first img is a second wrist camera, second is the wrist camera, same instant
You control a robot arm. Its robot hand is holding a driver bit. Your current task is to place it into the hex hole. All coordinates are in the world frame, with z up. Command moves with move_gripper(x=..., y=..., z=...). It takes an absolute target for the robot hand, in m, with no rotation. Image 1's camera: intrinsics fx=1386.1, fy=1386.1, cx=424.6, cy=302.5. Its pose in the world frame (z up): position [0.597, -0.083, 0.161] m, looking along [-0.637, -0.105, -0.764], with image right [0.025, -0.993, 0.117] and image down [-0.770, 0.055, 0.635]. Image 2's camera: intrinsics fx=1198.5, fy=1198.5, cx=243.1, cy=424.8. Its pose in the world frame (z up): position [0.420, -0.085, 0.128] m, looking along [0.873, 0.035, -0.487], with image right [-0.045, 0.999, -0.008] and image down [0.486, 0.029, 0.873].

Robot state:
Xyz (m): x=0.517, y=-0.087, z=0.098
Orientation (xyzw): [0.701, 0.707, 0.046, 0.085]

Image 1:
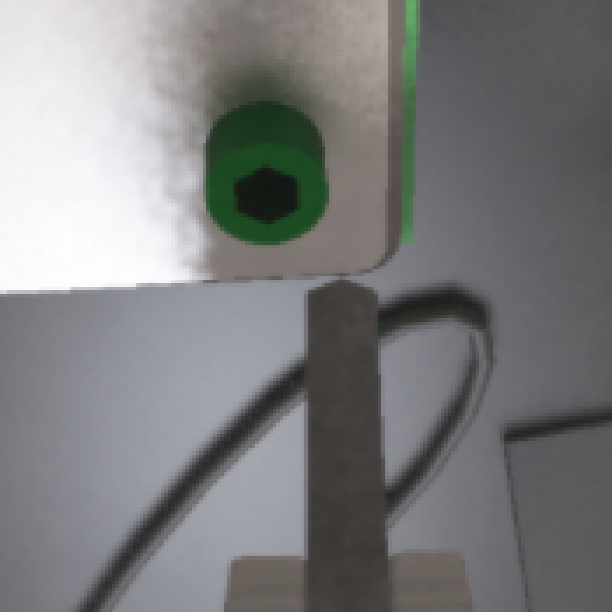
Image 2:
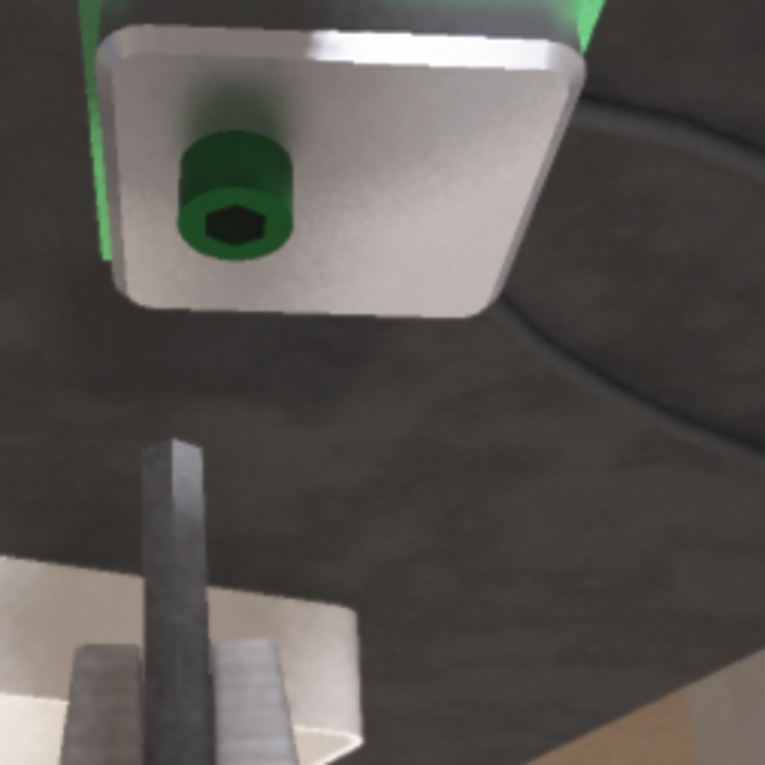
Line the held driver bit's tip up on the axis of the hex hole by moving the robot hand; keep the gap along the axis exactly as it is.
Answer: move_gripper(x=0.511, y=-0.081, z=0.098)

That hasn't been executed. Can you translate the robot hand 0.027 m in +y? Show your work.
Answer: Now at x=0.517, y=-0.087, z=0.098
Move by x=0.000, y=0.027, z=0.000
x: 0.517 + 0.000 = 0.517
y: -0.087 + 0.027 = -0.060
z: 0.098 + 0.000 = 0.098
=> move_gripper(x=0.517, y=-0.060, z=0.098)
